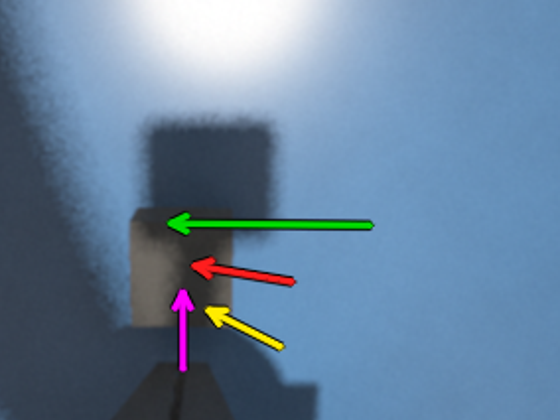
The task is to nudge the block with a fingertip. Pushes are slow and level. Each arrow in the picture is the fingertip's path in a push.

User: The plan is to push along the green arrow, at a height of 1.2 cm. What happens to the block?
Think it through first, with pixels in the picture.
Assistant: The push goes from (369, 225) to (171, 223).
In the picture, it goes mostly left.
The center of mass is at (183, 265). Projected to the push's height, it's at (182, 270).
The push's line passes above the center of mass.
Pushing left, above the center of mass, turns it counterclockwise.
Answer: It slides, and turns counterclockwise by about 50° (seen from above).
